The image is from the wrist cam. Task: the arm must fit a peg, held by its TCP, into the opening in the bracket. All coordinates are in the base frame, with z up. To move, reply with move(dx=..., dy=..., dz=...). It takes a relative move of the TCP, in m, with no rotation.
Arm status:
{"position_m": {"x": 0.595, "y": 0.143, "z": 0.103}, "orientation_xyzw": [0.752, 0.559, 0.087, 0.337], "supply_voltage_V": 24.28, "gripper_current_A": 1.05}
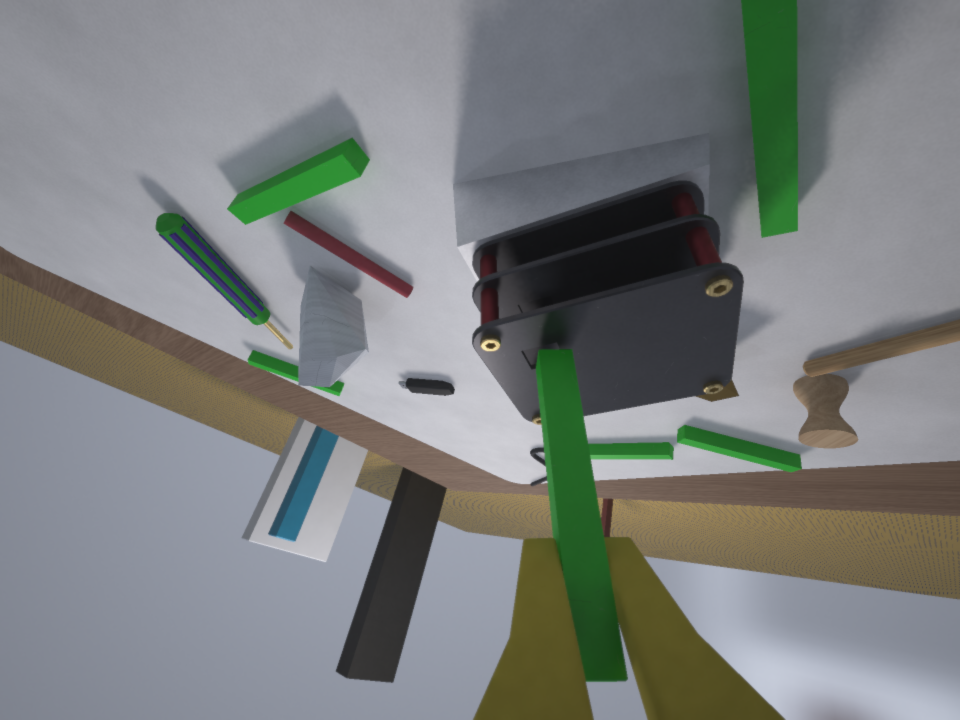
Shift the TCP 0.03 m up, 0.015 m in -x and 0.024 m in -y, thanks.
move(dx=-0.015, dy=-0.024, dz=0.030)
